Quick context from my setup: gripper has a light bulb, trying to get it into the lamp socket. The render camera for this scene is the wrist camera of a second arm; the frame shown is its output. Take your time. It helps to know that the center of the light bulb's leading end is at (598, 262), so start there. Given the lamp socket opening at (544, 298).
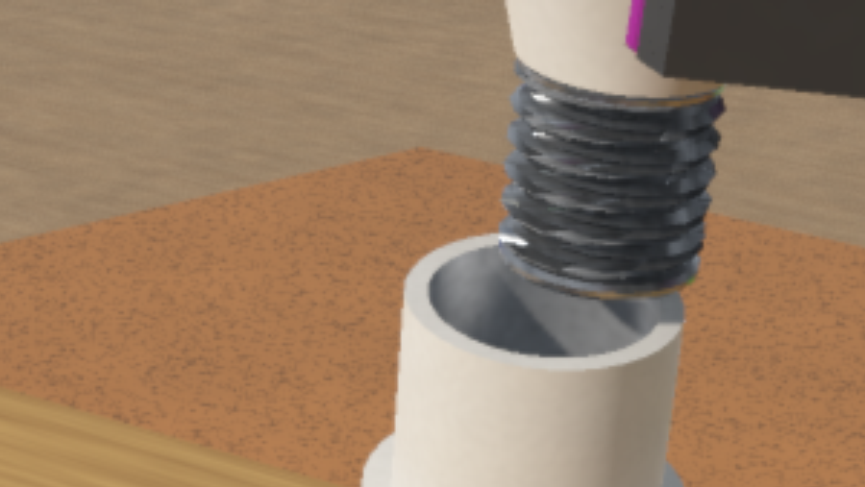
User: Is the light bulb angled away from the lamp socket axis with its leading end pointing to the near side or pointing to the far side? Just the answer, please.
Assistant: near side
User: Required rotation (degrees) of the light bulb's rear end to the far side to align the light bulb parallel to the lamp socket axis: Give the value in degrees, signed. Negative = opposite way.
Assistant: -5
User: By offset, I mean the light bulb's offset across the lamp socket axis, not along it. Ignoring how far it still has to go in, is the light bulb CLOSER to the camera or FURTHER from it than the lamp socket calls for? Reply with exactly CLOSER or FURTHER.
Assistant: FURTHER
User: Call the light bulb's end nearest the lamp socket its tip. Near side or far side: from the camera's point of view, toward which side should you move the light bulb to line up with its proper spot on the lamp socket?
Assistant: Near side
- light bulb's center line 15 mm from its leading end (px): (625, 43)
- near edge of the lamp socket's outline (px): (537, 356)
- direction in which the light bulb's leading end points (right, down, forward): [-0.10, 0.84, 0.53]
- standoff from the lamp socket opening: 2.0 mm
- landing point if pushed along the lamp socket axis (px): (595, 289)
